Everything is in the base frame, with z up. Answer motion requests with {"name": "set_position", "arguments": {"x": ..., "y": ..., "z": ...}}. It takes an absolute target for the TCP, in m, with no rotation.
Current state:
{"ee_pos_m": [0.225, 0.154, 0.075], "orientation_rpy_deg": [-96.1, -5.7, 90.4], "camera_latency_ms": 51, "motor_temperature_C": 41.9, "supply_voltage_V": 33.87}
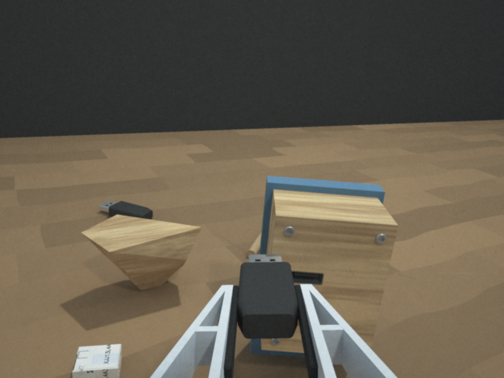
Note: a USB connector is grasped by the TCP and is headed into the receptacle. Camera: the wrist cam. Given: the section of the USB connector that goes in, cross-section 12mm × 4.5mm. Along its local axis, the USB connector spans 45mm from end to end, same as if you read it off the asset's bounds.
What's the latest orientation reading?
[-96.1, -5.7, 90.4]
